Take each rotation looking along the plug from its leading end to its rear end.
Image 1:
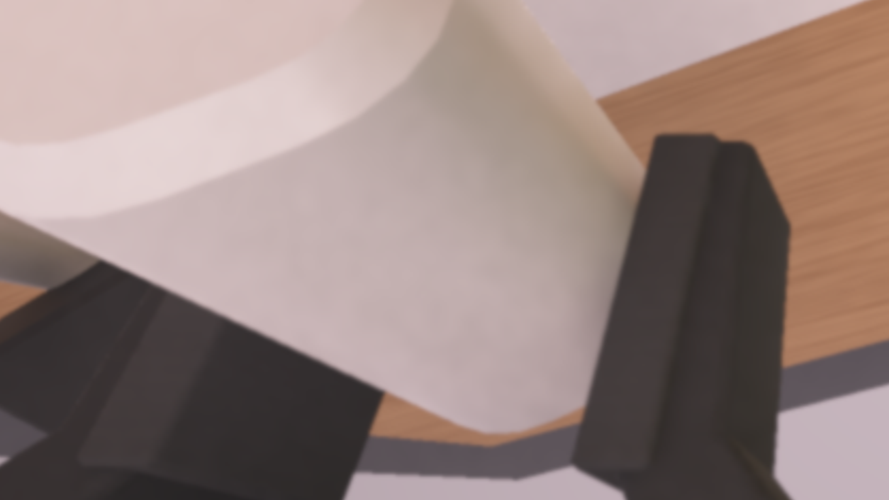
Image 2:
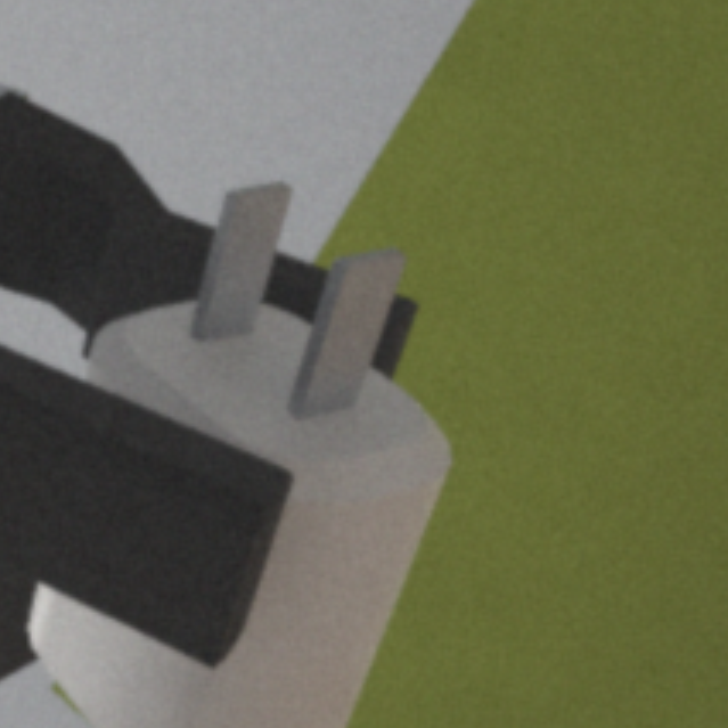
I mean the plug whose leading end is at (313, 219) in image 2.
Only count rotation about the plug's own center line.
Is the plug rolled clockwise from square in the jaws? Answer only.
yes
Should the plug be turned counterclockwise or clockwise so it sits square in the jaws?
counterclockwise
